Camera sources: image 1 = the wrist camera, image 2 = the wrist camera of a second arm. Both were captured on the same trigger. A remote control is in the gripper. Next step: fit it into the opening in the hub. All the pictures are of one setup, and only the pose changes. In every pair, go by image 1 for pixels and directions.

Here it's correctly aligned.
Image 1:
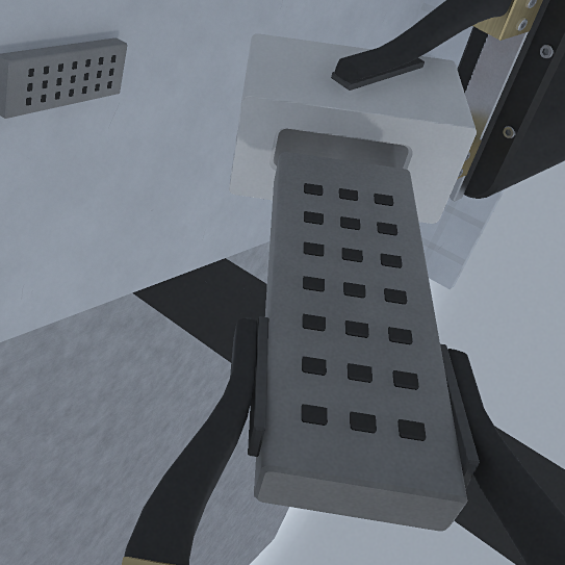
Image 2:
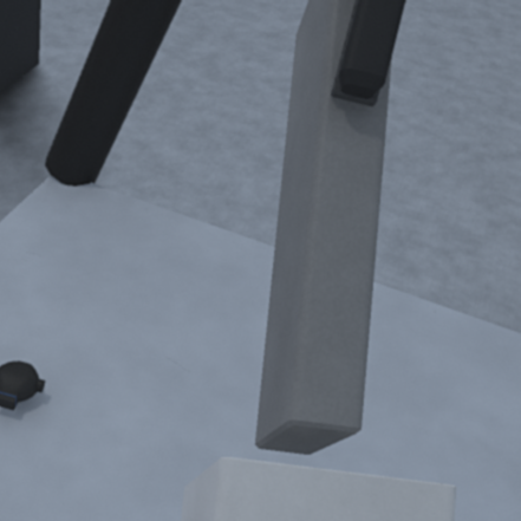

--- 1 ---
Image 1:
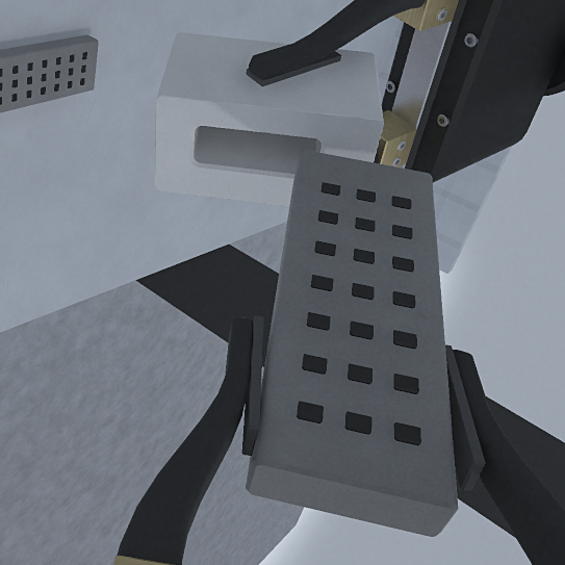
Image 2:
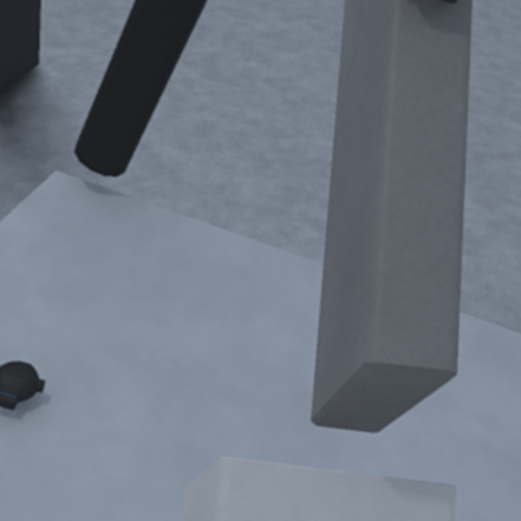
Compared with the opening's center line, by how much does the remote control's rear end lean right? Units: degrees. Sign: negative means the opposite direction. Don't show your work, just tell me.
-4
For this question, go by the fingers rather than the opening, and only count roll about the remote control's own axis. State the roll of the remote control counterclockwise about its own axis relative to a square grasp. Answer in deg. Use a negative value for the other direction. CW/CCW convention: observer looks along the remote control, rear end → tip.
0
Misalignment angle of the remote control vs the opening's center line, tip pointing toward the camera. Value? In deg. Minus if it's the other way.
-1
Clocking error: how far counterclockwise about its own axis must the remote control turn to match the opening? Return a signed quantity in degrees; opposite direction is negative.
2
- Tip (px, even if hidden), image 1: [361, 177]
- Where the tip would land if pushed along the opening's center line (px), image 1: [359, 153]

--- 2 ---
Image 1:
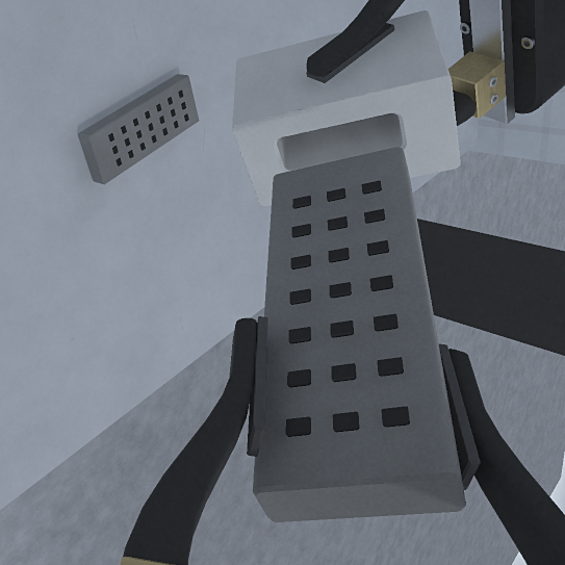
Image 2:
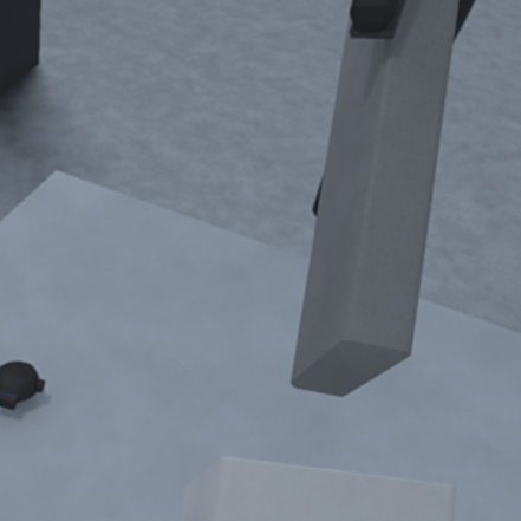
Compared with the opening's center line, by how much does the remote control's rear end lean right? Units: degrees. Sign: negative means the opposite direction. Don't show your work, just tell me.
-2
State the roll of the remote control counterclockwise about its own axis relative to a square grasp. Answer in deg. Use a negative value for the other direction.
26
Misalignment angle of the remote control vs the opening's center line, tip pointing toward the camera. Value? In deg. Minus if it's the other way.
-4
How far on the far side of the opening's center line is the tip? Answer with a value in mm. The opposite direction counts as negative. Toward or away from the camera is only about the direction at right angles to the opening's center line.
-7.1
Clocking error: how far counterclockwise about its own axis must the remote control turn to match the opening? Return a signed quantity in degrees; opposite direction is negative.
-2
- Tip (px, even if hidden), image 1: [340, 176]
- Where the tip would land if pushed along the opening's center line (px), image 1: [334, 127]

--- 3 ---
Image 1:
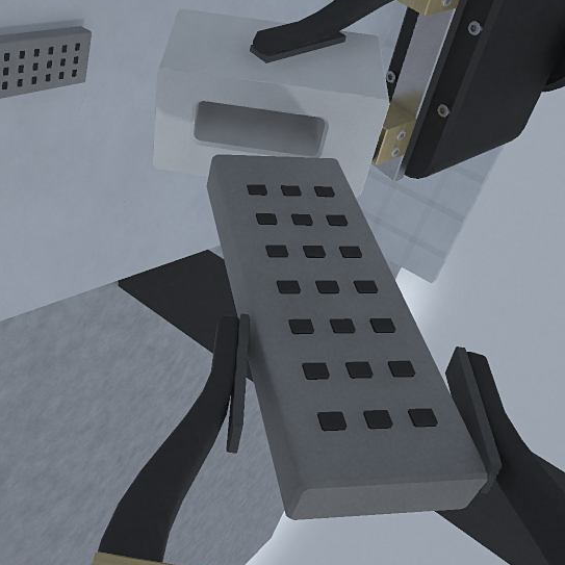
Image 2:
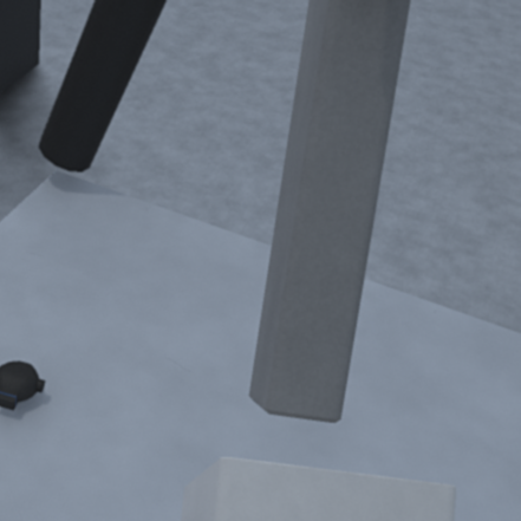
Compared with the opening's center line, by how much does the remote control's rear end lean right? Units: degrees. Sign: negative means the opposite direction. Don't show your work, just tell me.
15
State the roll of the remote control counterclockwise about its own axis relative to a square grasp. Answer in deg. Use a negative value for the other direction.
-3
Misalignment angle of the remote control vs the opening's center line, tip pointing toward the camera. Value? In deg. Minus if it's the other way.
1
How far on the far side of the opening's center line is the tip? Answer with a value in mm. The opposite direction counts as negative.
4.8
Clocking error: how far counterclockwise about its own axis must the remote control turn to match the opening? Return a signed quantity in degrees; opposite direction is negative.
3
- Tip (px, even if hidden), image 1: [271, 173]
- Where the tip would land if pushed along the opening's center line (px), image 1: [273, 145]
